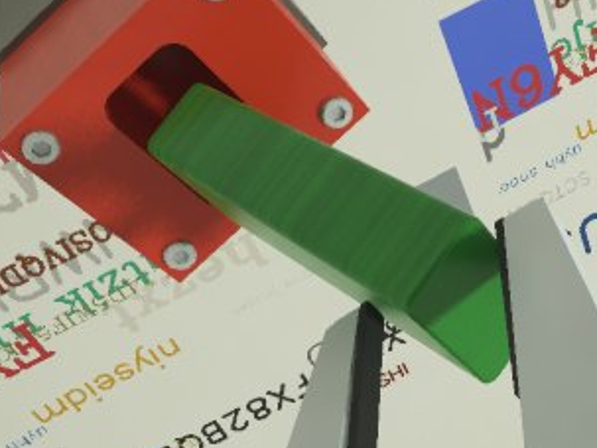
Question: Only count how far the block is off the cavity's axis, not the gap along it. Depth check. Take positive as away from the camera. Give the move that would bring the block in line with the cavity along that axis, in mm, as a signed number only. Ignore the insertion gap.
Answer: -4.0
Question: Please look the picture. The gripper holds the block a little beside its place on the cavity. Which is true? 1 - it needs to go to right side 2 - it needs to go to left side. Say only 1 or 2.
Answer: 2
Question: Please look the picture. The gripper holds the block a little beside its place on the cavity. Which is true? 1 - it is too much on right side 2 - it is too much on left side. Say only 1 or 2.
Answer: 1
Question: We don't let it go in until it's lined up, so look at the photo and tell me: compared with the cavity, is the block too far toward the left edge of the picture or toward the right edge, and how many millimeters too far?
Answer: Toward the right edge, 1.9 mm
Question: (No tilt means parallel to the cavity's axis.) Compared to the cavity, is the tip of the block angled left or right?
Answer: Left.
